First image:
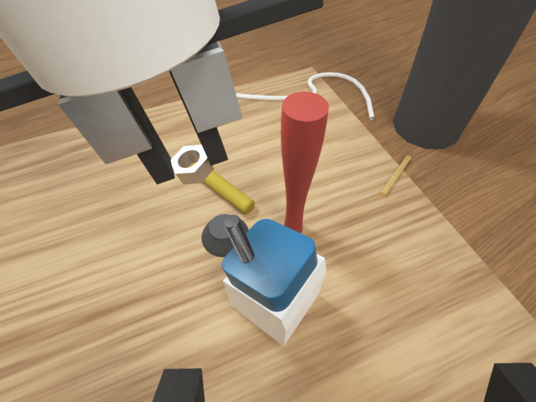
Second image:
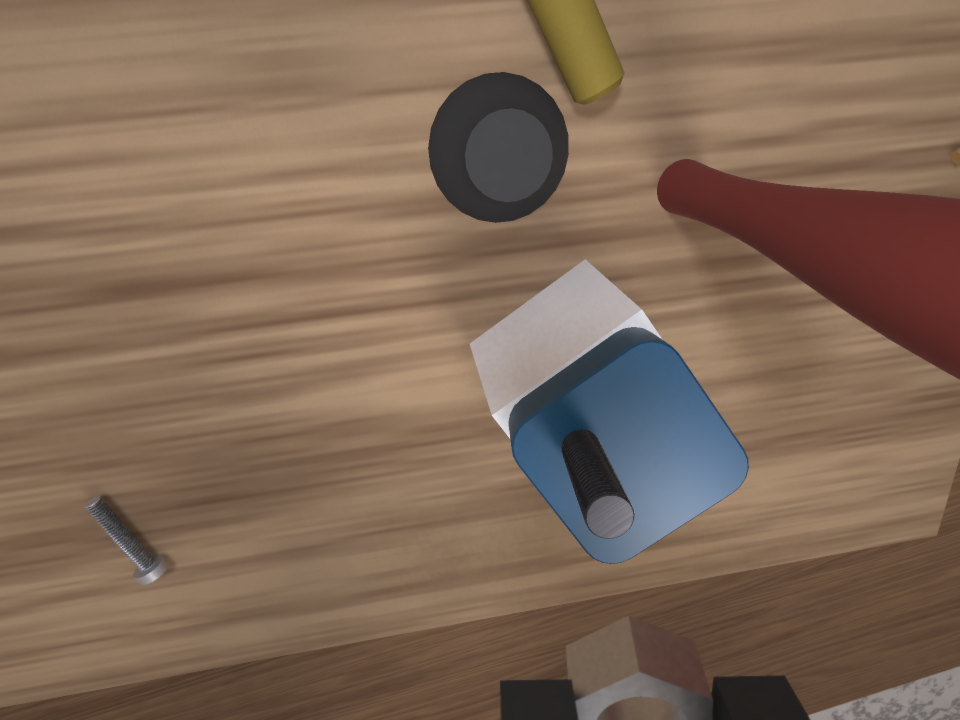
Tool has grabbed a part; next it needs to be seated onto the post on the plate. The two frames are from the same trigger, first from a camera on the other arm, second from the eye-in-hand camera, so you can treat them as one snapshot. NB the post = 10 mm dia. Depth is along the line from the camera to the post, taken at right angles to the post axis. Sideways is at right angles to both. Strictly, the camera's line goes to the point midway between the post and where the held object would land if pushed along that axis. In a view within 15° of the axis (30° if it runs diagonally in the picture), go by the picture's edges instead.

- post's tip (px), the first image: (231, 220)
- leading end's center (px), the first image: (196, 170)
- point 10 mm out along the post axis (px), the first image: (226, 209)
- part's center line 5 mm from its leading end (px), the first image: (191, 163)
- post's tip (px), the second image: (610, 517)
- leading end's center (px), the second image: (630, 668)
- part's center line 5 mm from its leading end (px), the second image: (636, 703)
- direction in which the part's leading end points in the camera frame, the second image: [0.06, -0.38, 0.92]
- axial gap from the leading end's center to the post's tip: 4.0 cm
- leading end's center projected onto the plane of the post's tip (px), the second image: (581, 517)
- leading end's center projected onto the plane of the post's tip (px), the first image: (221, 224)

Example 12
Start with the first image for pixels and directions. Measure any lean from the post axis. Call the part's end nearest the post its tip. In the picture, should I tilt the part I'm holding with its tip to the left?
Yes

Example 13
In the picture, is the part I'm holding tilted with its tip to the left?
No

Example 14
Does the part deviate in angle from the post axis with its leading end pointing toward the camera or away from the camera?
away

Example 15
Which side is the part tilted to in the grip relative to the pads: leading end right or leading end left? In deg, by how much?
right, 4°

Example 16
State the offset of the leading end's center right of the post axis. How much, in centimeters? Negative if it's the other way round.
-0.6

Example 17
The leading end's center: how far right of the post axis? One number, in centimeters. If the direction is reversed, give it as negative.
-0.6
